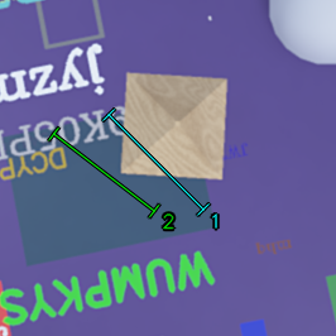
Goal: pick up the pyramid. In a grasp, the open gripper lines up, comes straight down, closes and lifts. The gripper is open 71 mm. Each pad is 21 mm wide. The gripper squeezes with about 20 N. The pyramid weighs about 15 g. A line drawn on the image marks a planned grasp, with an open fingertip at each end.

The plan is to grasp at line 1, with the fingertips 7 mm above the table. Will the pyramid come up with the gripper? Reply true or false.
false
